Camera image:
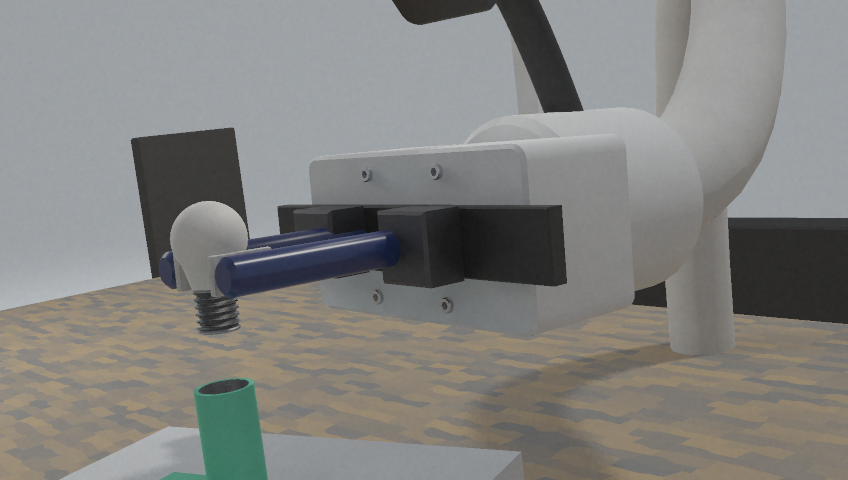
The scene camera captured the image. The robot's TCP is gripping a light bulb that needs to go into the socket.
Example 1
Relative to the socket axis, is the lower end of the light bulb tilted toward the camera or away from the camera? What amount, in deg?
0°

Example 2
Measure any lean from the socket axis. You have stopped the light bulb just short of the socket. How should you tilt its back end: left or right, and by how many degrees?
Left, 2°

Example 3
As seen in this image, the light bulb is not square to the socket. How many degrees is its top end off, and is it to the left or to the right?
2 degrees, to the right

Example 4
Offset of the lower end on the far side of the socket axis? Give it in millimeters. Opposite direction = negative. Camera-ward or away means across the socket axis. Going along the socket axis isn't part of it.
0.5

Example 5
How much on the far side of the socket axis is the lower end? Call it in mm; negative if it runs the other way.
0.5

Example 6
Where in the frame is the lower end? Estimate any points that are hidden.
[219, 330]

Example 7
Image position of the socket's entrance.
[223, 386]

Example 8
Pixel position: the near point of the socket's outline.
[224, 393]

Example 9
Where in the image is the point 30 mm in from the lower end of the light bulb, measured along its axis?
[207, 219]

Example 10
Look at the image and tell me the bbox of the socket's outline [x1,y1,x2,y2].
[198, 379, 248, 394]

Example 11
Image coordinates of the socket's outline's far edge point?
[222, 380]

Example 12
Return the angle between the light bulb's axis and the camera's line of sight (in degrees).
79°

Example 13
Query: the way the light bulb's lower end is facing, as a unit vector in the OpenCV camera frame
[0.08, 0.99, 0.11]

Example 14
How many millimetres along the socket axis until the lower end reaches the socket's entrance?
15.4 mm

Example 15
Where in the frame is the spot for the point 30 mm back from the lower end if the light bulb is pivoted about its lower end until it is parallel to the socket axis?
[203, 220]

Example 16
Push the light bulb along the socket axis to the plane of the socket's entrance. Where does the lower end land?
[227, 385]
